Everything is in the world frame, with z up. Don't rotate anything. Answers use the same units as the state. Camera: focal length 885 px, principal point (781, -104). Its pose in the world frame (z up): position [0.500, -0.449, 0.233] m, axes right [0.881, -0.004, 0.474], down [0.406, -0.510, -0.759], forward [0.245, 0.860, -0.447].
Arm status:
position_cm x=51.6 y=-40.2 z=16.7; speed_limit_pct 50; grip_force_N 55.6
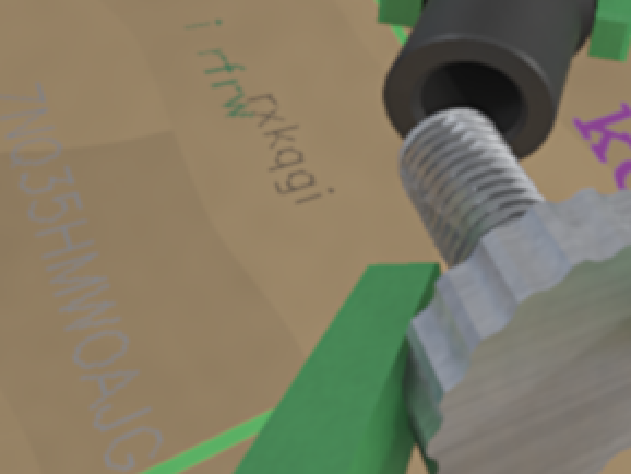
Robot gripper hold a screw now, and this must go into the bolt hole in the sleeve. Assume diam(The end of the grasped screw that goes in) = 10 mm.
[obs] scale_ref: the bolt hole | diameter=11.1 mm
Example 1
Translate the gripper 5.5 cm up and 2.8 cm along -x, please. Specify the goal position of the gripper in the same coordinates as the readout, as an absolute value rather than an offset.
x=48.8 y=-40.2 z=22.2
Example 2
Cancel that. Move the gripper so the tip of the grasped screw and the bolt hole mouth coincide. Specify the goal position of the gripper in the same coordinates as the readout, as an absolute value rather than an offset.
x=51.7 y=-39.4 z=16.5
